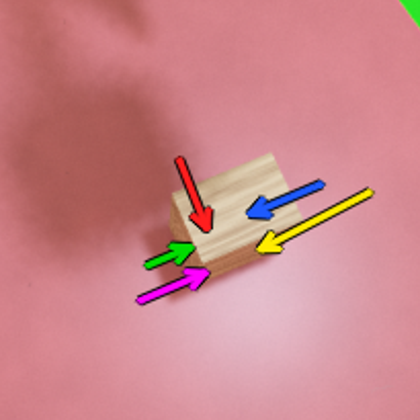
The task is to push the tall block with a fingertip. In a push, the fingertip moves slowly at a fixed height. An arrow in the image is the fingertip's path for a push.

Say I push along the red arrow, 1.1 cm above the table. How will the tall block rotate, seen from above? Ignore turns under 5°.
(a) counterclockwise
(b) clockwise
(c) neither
a
